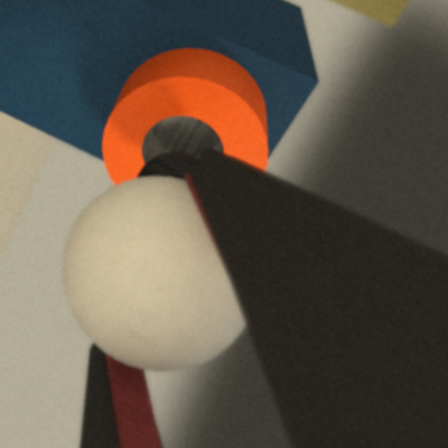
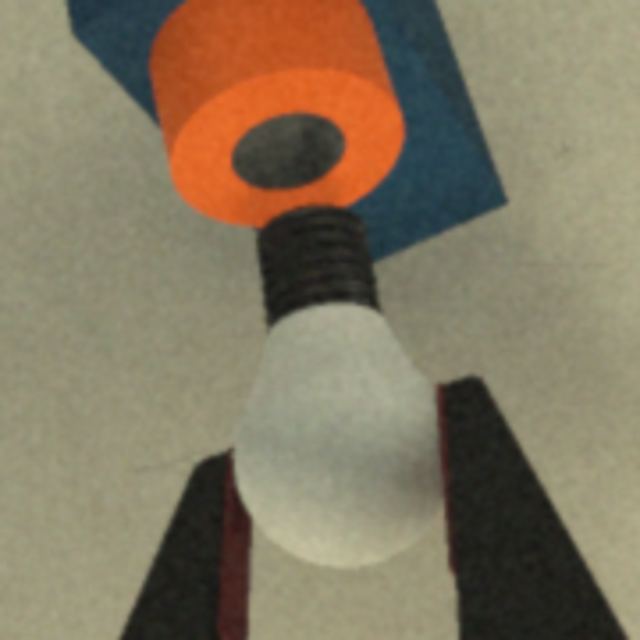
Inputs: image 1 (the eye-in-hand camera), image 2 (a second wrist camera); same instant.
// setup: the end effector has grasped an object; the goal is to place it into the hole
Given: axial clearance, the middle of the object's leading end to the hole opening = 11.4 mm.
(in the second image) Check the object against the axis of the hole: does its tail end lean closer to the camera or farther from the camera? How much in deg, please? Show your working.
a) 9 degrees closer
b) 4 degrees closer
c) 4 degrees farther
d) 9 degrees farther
If it were straight, the object would be seen about 54° from end-on
It's seen about 58° from end-on
Its tail end leans 58 - 54 = 4° farther from the camera, so its leading end points closer to the camera
Final answer: c
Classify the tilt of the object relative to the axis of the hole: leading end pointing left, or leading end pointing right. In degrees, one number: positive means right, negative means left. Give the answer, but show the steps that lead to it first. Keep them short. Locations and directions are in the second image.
Leading end at (310, 233)
30 mm back along its center line: (352, 498)
If it were straight, that would be at (377, 483)
The difference has a component of 28.5 px left
At about 10.58 px/mm, that's 28.5 / 10.58 = 2.7 mm
Its tail end leans asin(2.7 / 30) = 5° that way, so its leading end points right
Final answer: 5
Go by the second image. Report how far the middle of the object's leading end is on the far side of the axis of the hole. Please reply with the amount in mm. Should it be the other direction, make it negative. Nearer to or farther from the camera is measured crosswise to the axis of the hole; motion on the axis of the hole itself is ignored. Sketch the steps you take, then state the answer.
The second image: leading end at (310, 233), hole at (288, 152)
The first image: leading end at (176, 188), hole at (182, 152)
Let g be the gap along the axis, d the offset away from the second image's camera, and s the offset to the right in the second image
s ≈ 0.1 mm
In the second image it looks 8.6 mm out along the axis: 0.77 g + 0.63 d = 8.6
In the first image it looks 0.2 mm across the axis (right is positive): -0.84 d - 0.54 s = 0.2
Solving: g = 11.4 mm, d = -0.3 mm
Final answer: -0.3
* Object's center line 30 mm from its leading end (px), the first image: (152, 291)
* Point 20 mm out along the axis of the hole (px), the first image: (169, 216)
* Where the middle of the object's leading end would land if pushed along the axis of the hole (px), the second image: (289, 150)
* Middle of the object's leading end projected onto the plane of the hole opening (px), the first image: (183, 154)
